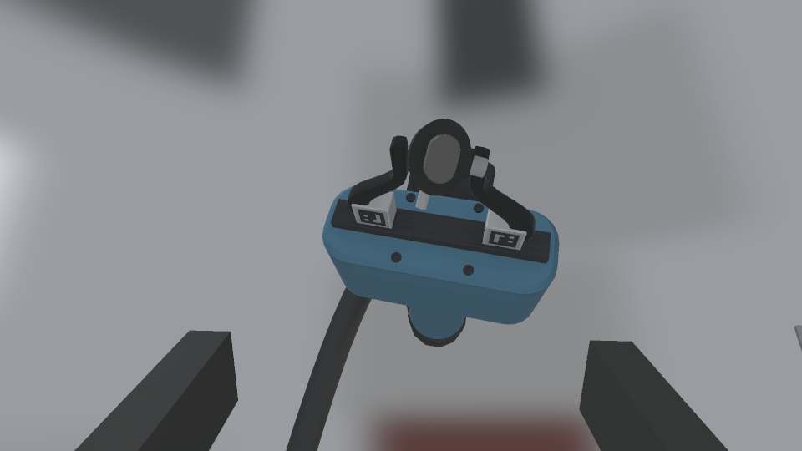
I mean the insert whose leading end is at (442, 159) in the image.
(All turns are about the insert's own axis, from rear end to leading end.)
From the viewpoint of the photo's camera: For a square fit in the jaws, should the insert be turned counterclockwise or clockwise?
counterclockwise

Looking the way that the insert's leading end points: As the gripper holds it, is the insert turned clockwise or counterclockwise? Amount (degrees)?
counterclockwise, 7°

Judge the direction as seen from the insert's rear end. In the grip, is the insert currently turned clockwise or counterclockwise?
counterclockwise

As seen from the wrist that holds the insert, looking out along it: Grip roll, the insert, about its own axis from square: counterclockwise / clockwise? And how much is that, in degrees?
counterclockwise, 7°
